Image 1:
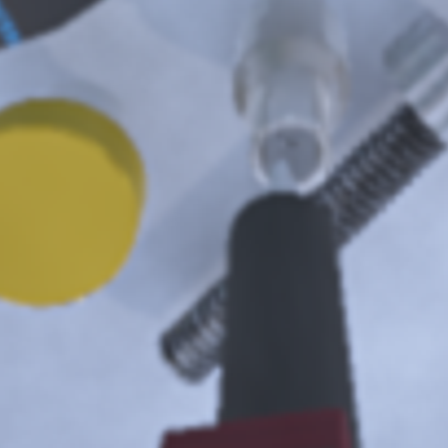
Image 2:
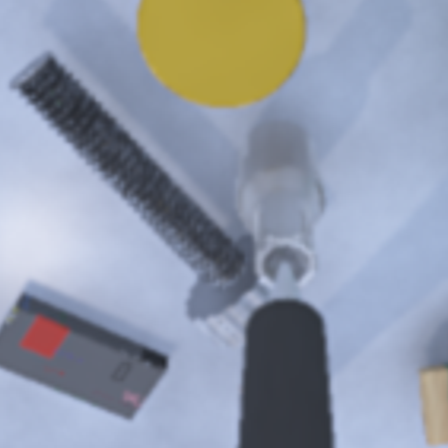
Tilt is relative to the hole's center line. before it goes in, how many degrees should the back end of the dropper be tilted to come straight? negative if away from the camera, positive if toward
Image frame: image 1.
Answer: +2°

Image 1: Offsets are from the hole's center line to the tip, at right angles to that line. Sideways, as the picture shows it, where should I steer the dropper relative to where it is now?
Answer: Further right

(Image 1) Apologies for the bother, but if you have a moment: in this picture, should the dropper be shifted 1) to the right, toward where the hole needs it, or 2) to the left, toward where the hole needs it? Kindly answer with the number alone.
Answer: 1

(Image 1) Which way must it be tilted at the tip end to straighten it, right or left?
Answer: right
